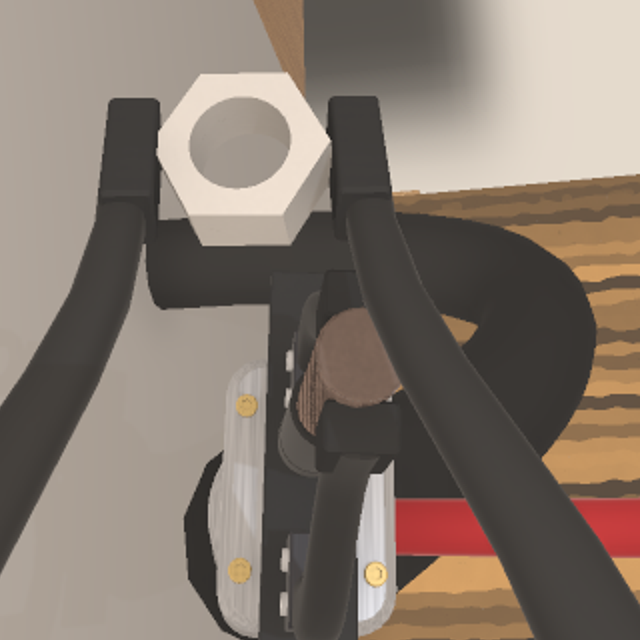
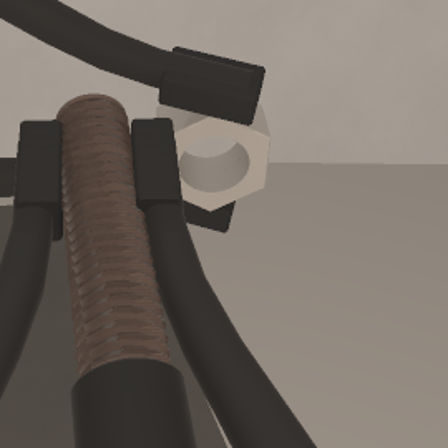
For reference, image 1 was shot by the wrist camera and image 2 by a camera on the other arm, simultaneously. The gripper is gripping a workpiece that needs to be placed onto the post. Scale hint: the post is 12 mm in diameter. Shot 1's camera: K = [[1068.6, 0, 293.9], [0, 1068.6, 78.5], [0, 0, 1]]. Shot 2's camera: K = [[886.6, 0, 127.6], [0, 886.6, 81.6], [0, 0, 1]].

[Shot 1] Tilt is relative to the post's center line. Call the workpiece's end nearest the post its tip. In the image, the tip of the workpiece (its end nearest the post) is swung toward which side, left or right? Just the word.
right
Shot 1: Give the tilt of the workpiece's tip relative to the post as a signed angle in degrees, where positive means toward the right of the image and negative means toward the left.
+8°
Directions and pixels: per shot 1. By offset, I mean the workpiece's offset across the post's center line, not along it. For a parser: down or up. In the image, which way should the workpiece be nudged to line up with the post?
down
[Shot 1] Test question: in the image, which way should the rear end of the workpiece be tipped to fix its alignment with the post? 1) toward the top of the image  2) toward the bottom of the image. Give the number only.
2
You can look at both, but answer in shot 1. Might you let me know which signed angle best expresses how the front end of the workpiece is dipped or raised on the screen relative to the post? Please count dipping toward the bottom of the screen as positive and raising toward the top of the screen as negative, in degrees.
+6°
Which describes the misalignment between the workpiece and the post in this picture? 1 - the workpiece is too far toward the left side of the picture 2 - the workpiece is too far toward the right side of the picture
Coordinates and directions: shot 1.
1
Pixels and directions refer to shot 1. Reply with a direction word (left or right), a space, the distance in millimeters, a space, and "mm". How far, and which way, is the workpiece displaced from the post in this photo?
left 14.4 mm
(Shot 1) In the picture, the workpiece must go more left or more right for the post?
More right
